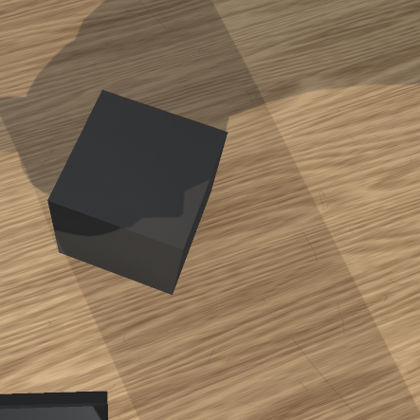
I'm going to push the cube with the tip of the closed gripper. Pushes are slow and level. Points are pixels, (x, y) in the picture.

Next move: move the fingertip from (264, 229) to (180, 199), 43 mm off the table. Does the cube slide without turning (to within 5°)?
Yes

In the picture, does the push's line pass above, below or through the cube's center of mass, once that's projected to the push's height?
Through it

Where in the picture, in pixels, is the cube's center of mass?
(138, 195)

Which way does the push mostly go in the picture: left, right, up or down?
left
